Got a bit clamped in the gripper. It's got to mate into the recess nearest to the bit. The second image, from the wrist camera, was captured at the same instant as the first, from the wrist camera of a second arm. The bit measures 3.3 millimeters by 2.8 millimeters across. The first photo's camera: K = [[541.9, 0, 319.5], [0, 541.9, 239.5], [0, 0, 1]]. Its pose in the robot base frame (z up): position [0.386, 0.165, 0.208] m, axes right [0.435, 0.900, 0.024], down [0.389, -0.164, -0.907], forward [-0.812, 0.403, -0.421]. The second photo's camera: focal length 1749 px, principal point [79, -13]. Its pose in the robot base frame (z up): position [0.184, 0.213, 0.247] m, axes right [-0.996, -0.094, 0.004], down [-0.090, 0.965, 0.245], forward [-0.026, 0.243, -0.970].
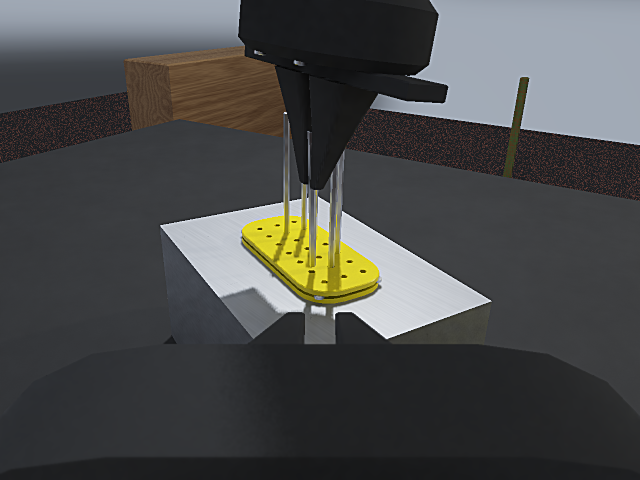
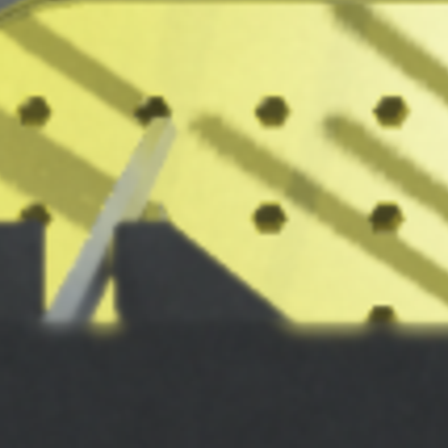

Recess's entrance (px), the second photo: [152, 112]
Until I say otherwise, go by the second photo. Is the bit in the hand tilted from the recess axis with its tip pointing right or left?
Right
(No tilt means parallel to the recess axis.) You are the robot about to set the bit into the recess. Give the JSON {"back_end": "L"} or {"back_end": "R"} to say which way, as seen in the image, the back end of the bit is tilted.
{"back_end": "L"}
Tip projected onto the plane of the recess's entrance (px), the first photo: [312, 270]
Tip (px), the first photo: [312, 265]
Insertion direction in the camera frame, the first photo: [-0.02, 0.91, 0.42]
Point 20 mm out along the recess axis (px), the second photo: [162, 182]
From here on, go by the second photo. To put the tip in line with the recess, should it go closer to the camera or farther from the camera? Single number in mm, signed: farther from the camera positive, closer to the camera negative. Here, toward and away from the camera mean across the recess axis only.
-1
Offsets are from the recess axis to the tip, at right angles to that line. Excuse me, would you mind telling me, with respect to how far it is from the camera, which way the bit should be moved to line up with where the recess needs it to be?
Nearer the camera
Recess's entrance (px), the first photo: [311, 271]
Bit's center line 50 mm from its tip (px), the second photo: [89, 275]
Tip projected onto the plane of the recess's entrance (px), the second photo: [160, 122]
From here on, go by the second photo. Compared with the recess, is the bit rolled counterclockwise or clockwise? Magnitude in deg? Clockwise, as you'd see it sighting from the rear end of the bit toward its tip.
Hard to tell from this view: probably between 8 degrees clockwise and 24 degrees counterclockwise. I'd look again from closer, or from another side.
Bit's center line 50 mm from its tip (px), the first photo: [311, 177]
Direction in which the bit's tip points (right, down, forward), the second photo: [0.15, -0.13, 0.98]
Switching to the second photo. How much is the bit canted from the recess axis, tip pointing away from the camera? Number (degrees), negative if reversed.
8
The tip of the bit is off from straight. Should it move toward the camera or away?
toward
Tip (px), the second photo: [162, 130]
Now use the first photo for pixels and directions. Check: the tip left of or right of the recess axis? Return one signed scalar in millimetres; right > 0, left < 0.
1
